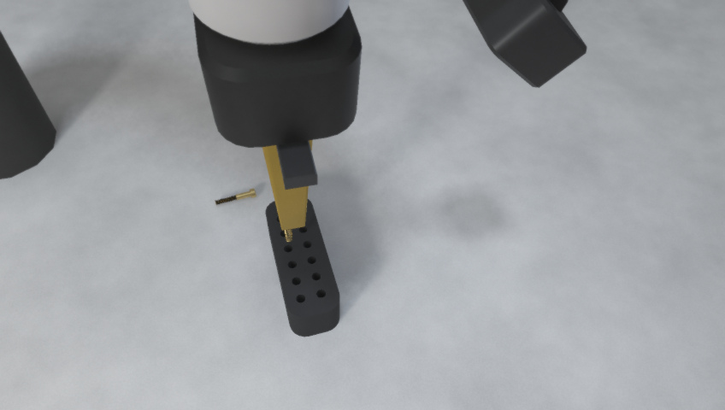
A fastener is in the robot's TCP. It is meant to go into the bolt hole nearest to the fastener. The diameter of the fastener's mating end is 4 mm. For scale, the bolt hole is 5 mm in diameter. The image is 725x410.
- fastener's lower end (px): [289, 239]
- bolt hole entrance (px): [288, 248]
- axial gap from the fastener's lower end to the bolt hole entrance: 9 mm
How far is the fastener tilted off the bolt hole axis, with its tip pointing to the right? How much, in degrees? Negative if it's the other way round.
-1.1
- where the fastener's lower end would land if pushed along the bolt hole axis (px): [290, 248]
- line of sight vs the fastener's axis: 28.6°
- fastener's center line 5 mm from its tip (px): [288, 234]
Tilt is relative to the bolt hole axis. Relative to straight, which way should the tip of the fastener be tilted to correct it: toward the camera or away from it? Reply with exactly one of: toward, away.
toward
